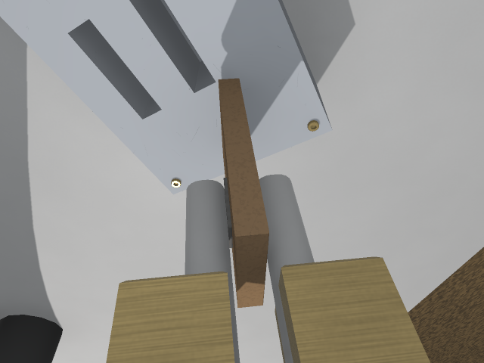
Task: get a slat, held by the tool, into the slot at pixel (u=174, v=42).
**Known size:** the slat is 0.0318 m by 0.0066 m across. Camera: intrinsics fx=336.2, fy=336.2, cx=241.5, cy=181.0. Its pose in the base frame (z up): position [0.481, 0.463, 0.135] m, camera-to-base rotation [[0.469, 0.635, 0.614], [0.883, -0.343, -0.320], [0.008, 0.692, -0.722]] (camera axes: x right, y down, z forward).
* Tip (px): [230, 120]
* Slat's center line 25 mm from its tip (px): [237, 169]
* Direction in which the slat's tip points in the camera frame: [-0.10, -0.71, 0.70]
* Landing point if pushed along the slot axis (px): [230, 117]
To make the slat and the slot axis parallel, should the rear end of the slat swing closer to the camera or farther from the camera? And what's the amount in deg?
1 degree closer
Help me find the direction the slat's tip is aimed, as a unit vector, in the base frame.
[-0.07, -0.07, -1.00]
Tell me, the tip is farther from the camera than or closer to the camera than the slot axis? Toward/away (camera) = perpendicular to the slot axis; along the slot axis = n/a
Farther
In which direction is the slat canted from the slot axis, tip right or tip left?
Left
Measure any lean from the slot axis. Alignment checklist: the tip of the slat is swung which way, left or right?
left
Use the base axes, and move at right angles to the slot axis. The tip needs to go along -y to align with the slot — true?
Yes
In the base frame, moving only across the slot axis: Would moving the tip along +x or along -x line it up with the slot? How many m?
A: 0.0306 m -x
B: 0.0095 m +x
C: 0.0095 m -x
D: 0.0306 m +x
A
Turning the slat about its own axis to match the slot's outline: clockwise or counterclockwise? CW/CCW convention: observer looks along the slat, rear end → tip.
Counterclockwise
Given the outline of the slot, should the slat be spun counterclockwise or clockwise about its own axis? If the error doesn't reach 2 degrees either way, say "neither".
Counterclockwise
